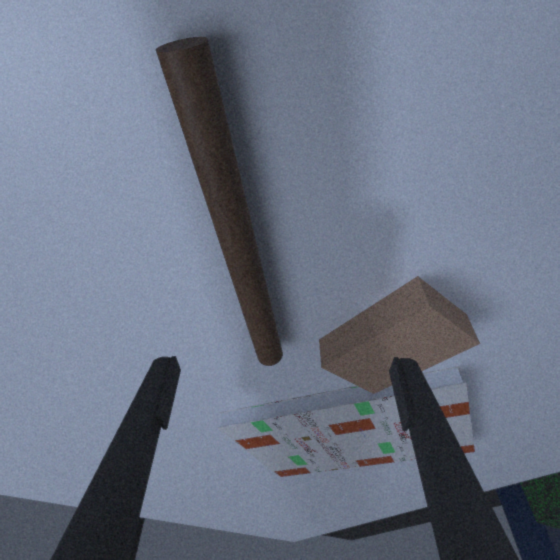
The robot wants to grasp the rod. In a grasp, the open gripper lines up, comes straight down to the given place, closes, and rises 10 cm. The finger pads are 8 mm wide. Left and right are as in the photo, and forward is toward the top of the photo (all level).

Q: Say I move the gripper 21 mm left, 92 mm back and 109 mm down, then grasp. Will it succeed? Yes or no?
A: Yes
